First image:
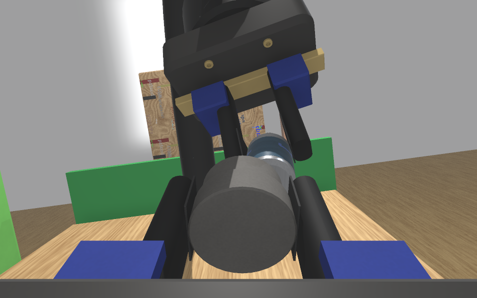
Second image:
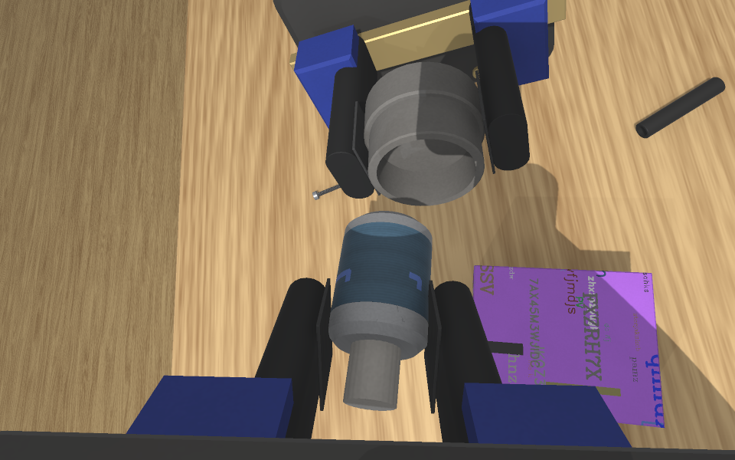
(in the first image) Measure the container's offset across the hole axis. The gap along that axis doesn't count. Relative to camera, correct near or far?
Near

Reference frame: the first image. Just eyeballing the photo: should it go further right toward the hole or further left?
It should go further left.

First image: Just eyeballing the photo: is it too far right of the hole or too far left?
It's too far right.

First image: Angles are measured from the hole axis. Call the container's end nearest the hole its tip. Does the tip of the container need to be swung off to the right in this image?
Yes.

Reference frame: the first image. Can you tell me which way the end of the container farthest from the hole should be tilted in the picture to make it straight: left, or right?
Left
